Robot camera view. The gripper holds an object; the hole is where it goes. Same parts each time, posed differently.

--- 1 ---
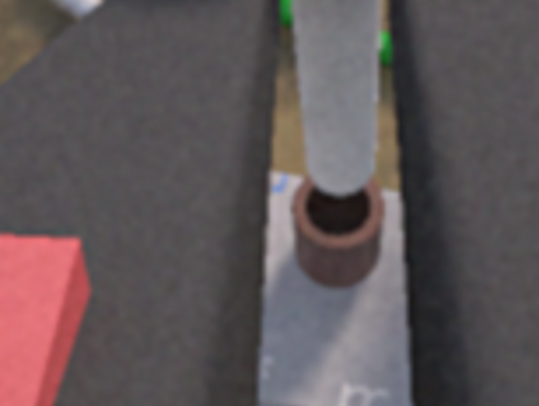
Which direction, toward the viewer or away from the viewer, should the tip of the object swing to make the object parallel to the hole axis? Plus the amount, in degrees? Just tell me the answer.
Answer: Toward, 1°
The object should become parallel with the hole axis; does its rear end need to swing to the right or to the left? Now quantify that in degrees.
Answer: Right, 1°
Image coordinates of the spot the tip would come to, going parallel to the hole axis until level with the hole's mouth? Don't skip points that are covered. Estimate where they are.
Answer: (340, 191)

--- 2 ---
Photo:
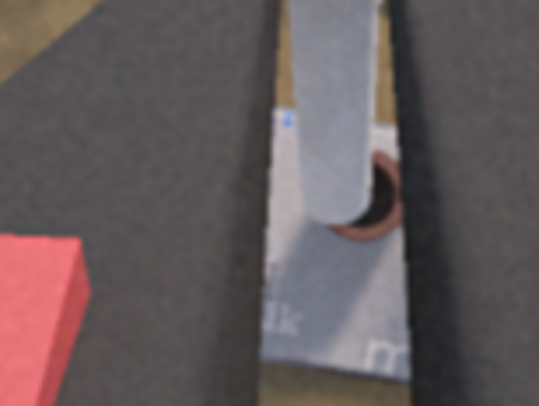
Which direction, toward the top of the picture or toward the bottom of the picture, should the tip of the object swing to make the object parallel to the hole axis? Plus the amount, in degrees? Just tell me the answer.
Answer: Up, 26°
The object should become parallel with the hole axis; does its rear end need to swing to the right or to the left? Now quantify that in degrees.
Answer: Left, 1°
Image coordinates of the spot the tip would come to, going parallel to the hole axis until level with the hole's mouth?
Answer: (336, 196)

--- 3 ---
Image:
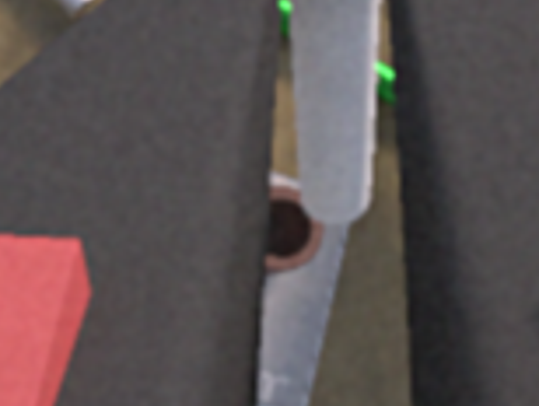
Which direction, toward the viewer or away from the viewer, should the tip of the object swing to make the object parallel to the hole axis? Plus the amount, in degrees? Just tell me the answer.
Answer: Toward, 10°
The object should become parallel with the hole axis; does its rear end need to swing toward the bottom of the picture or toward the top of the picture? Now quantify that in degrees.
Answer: Down, 27°
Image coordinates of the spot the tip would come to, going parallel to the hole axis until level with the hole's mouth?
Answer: (283, 215)

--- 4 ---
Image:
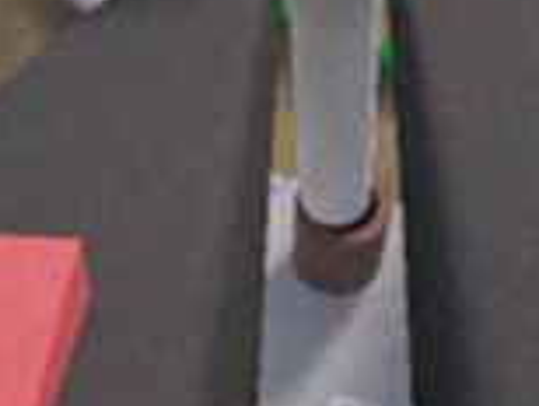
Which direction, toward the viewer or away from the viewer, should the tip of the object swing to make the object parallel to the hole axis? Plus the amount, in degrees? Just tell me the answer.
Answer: Toward, 1°
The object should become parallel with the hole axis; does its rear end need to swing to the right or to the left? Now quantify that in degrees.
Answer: Right, 3°
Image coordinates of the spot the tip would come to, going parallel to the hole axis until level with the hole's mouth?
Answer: (334, 202)

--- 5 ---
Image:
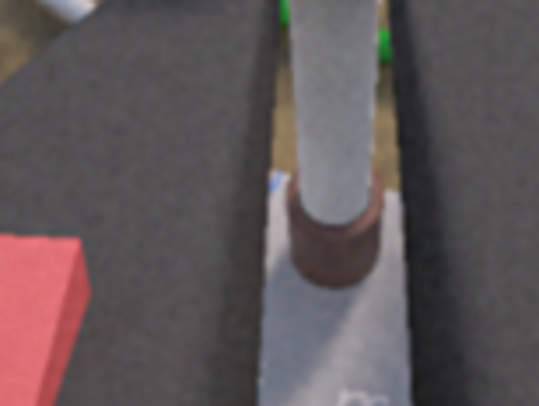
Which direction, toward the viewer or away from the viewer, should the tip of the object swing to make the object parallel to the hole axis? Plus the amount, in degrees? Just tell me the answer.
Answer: 0°
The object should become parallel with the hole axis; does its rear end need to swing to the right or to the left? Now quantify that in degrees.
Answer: 0°
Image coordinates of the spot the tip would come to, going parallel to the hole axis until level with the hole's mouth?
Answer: (334, 194)

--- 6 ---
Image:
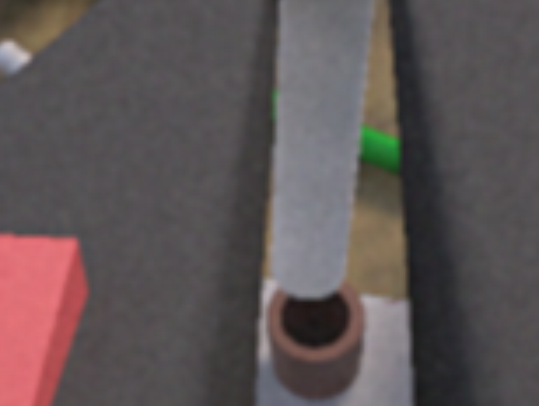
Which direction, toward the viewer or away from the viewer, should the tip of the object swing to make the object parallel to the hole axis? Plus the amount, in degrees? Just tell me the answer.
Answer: Away, 13°
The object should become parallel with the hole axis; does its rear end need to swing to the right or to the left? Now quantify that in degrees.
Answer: Left, 4°
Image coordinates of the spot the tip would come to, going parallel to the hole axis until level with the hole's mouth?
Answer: (309, 303)

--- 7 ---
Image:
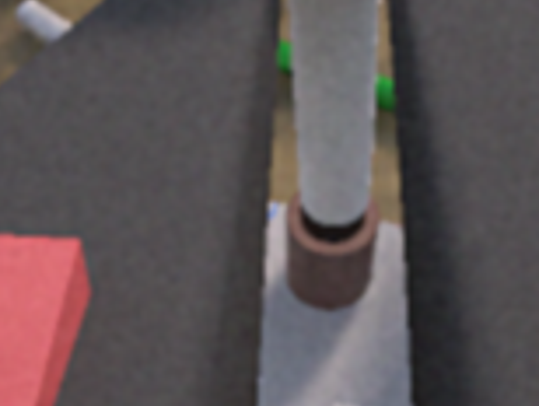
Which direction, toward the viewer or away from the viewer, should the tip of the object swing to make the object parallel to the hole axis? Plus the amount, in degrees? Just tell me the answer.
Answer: Toward, 5°
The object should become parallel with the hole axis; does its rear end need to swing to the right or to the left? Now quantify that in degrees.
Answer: Right, 2°
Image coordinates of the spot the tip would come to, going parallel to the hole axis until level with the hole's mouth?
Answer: (332, 231)

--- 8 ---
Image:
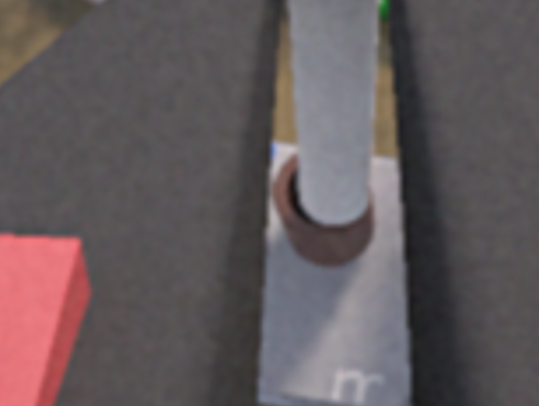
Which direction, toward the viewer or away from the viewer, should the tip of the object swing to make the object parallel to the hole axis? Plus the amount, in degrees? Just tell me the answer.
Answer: Away, 10°
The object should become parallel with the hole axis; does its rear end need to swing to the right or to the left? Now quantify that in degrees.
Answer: Left, 7°
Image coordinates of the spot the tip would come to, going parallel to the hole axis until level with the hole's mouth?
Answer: (335, 196)
